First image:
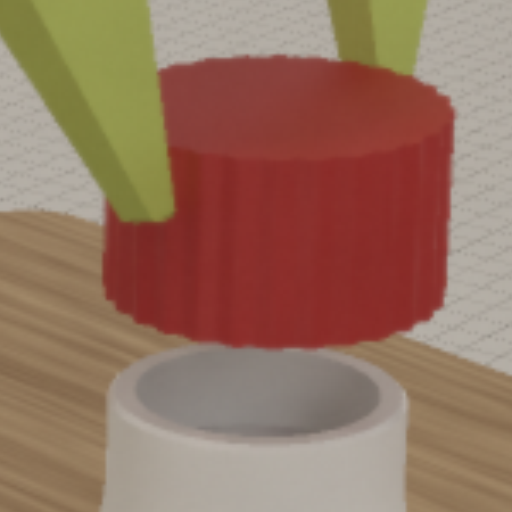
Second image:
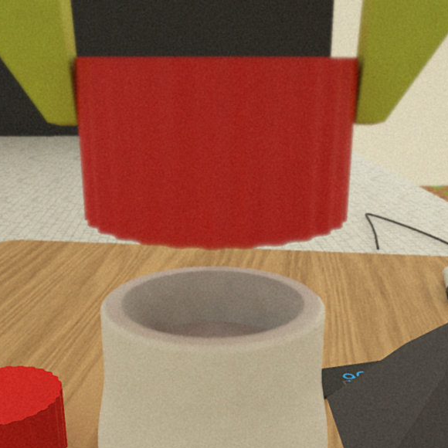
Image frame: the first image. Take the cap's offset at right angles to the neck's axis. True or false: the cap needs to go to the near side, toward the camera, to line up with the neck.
False
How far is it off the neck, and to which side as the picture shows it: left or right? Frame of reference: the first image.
1.6 mm to the right
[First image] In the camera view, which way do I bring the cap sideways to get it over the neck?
To the left
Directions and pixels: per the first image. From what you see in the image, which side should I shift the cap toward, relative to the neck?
The left
